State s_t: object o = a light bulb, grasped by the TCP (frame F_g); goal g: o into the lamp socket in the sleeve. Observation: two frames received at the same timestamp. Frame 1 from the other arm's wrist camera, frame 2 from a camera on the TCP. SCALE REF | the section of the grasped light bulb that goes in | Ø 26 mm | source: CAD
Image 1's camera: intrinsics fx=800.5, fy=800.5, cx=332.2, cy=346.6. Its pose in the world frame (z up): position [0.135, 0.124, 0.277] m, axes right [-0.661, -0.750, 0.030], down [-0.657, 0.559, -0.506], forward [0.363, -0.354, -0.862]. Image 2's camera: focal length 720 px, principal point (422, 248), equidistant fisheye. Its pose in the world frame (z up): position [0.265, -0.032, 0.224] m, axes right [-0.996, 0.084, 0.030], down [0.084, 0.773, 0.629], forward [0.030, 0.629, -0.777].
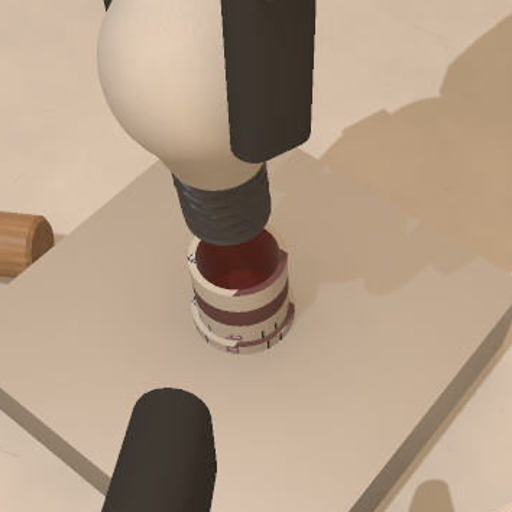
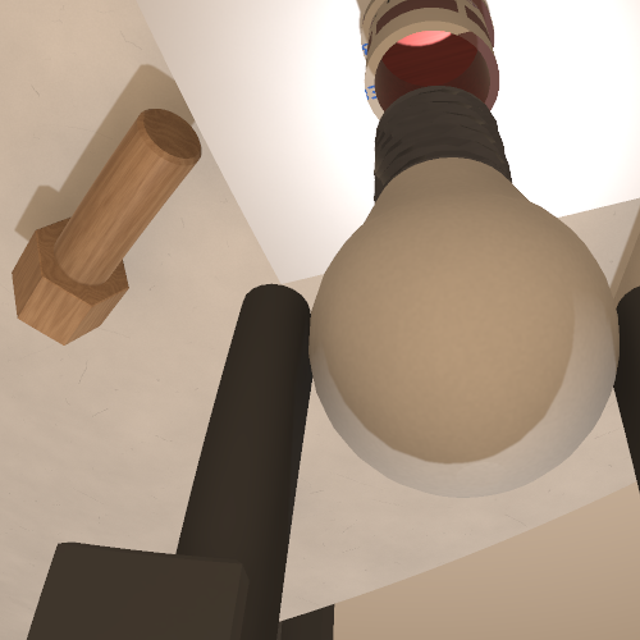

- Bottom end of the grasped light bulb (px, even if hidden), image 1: (227, 211)
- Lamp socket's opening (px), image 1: (237, 255)
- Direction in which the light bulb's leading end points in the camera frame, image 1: [0.00, 0.46, 0.89]
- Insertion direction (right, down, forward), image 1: [-0.03, 0.51, 0.86]
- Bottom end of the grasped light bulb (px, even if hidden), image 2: (436, 137)
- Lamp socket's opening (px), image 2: (432, 84)
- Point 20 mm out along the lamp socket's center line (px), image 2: (436, 126)
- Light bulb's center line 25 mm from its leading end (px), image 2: (446, 214)
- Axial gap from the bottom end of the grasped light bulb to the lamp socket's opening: 21.8 mm
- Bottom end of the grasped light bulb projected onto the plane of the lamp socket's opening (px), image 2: (431, 89)
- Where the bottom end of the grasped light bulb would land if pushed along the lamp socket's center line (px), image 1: (233, 257)

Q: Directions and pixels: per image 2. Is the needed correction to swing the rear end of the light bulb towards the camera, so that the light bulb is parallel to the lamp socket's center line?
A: Yes

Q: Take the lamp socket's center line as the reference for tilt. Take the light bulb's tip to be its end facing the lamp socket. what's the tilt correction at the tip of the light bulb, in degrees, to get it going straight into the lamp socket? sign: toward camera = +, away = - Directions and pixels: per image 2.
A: -3°

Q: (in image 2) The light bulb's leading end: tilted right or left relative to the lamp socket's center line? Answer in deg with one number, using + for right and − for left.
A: -1

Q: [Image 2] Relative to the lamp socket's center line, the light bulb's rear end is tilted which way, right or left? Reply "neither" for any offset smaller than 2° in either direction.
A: neither

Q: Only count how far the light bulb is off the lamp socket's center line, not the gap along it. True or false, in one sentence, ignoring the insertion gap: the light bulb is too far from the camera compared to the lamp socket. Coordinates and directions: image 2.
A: True, it is too far from the camera.

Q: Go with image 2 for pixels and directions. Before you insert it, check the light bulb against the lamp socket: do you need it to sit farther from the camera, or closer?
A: Closer
